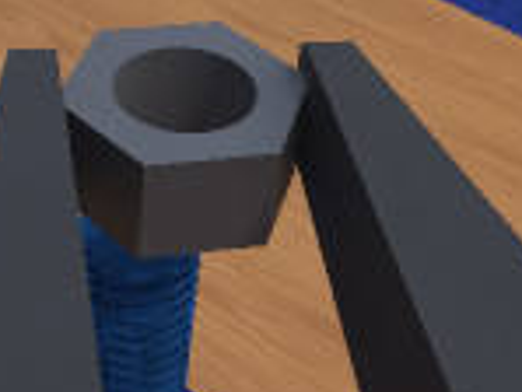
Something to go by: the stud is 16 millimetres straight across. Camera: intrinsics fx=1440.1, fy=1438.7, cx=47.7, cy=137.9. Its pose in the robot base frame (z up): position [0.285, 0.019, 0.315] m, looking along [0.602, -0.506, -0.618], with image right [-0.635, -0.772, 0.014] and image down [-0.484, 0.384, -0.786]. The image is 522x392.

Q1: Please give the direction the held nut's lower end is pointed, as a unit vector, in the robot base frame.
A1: [0.00, 0.00, -1.00]

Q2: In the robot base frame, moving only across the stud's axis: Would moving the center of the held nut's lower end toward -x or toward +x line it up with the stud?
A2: +x

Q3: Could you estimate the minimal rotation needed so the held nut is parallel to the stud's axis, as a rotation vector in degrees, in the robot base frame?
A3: [0, 0, 0]

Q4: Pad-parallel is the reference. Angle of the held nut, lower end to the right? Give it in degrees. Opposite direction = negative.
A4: 0

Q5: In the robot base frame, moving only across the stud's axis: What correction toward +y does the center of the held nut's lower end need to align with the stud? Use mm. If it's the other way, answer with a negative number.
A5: +3
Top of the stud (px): (138, 229)
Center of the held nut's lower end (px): (175, 181)
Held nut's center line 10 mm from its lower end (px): (181, 114)
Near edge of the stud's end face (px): (134, 270)
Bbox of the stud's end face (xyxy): [79, 191, 197, 270]
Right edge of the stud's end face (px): (198, 234)
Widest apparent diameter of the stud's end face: 119 px
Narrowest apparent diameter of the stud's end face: 79 px
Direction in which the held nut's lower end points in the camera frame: [-0.02, 0.79, 0.62]
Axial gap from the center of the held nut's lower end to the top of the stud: 8 mm
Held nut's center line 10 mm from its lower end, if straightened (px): (181, 114)
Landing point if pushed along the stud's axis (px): (171, 230)
